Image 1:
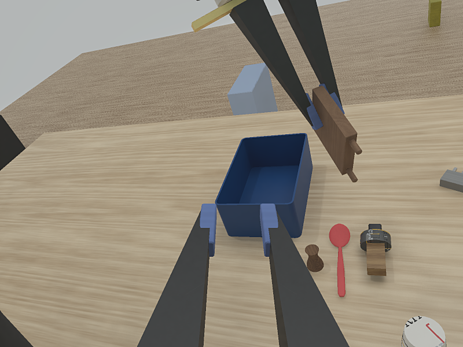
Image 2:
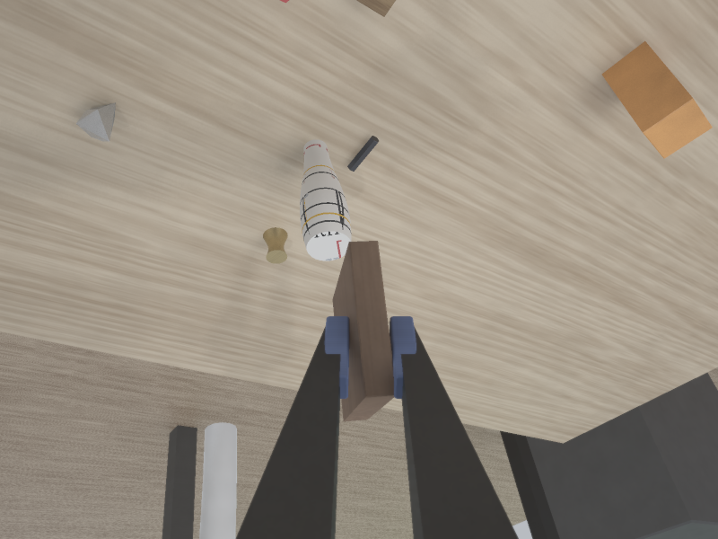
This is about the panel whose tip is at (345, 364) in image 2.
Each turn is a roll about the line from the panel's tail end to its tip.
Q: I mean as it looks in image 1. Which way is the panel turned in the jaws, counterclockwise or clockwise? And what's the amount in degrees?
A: clockwise, 6°
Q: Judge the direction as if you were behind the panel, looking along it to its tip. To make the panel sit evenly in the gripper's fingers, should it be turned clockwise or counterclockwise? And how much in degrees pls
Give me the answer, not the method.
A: clockwise, 6°
